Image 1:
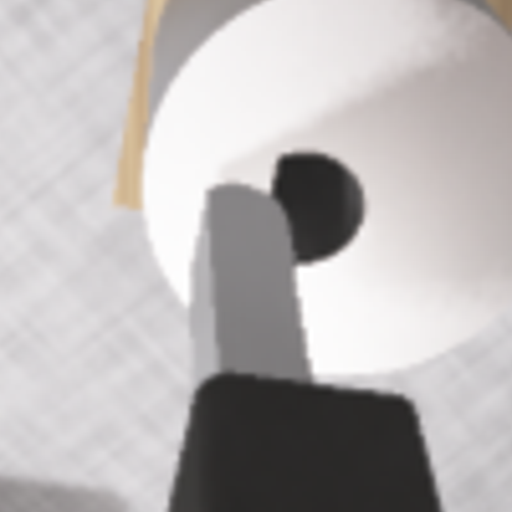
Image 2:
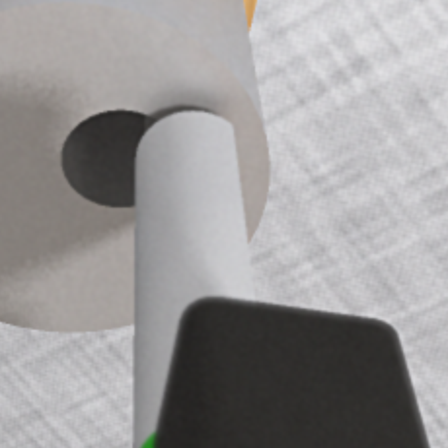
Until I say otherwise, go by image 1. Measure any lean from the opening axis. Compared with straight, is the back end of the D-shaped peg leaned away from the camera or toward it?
Away from the camera
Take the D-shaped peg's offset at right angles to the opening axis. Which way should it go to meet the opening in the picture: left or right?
Right
